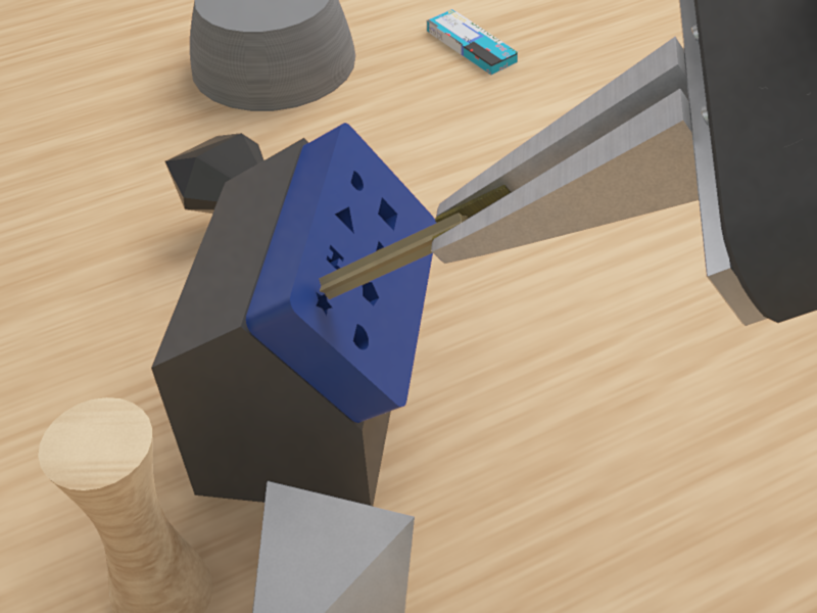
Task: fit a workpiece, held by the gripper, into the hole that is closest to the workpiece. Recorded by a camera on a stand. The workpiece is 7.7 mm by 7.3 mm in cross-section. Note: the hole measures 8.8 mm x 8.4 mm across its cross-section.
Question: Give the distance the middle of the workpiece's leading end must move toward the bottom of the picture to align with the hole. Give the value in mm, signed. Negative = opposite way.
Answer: 4
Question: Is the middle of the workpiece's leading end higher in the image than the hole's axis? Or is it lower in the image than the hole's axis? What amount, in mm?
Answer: Higher, 4 mm
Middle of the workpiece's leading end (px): (325, 288)
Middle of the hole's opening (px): (323, 302)
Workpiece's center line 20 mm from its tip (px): (372, 266)
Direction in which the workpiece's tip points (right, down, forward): [-0.79, 0.33, 0.52]
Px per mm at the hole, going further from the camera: 1.8
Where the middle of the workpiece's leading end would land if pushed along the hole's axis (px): (319, 291)
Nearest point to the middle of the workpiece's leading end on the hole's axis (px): (329, 300)
